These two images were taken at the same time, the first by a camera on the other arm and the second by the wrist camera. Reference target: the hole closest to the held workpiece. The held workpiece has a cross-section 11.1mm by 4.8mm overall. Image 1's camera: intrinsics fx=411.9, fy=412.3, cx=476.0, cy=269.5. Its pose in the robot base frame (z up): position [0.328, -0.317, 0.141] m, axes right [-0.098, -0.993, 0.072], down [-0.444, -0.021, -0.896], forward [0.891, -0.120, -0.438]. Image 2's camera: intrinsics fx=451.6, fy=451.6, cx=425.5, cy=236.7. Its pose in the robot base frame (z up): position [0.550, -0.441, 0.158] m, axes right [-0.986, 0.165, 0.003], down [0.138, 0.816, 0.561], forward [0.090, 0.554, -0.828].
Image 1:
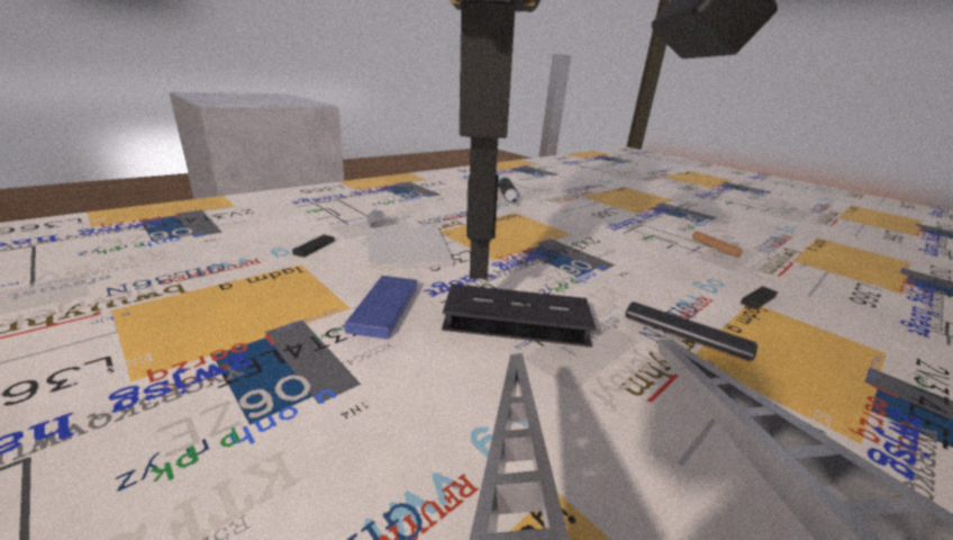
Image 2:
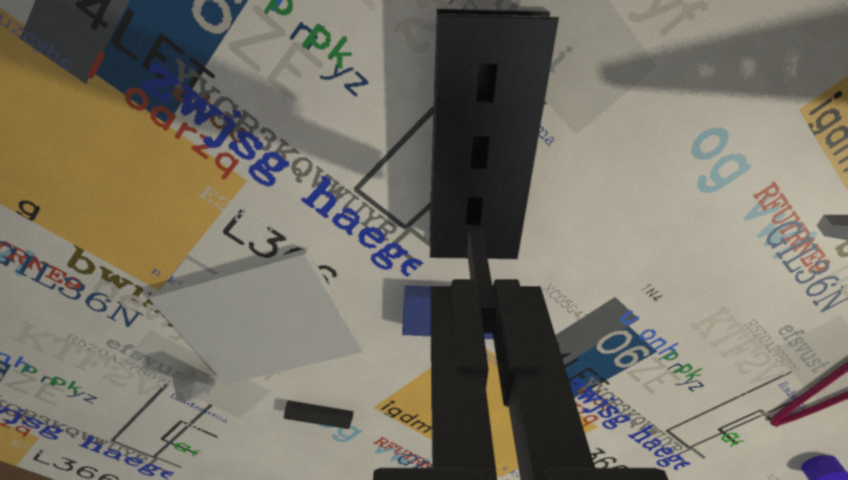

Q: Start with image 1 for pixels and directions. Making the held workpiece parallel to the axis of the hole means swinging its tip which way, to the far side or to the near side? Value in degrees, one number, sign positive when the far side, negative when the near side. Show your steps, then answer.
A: Tip at (478, 277)
20 mm back along its center line: (479, 246)
If it were straight, that would be at (481, 247)
The difference has a component of 0.1 px to the far side
At about 0.66 px/mm, that's 0.1 / 0.66 = 0.2 mm
Its back end leans asin(0.2 / 20) = 1° that way, so its tip points to the near side
Answer: 1

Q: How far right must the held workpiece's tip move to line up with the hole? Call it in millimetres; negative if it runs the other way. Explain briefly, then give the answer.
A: Tip at (478, 277), hole at (483, 299)
Gap along the axis ≈ 14.0 mm
Pushed straight in, it lands at (477, 297)
Its miss has a component of 6.2 px left
Scale that way ≈ 1.62 px/mm
Offset = 6.2 / 1.62 = 3.8 mm
Answer: 3.8

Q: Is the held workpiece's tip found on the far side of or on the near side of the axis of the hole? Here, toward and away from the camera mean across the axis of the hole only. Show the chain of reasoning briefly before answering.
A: Image 1: tip at (478, 277), hole at (483, 299)
Image 2: tip at (474, 241), hole at (474, 211)
Let g be the gap along the axis, d the offset away from image 1's camera, and s the offset to the right in image 1
s ≈ -3.9 mm
In image 1 it looks 12.6 mm out along the axis: 0.87 g + 0.5 d = 12.6
In image 2 it looks -1.7 mm across the axis (right is positive): -0.98 d + 0.19 s = -1.7
Solving: g = 13.9 mm, d = 1.0 mm
Answer: Far side

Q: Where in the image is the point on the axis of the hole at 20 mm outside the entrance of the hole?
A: (485, 270)

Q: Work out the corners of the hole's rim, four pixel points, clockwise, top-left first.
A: (473, 295), (493, 297), (492, 302), (472, 300)

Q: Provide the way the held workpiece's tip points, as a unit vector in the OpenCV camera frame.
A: [-0.03, 0.90, 0.43]

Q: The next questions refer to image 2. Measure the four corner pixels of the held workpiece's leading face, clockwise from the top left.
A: (468, 228), (482, 228), (480, 253), (467, 253)

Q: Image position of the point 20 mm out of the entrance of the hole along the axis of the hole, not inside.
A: (479, 242)

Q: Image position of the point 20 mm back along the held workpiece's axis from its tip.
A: (480, 279)

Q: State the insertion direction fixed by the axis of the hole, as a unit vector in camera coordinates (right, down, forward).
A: [0.00, -0.56, 0.83]

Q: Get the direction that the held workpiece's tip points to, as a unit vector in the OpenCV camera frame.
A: [0.00, -0.59, 0.81]

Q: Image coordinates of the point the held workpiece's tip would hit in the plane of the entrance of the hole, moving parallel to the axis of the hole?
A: (471, 220)
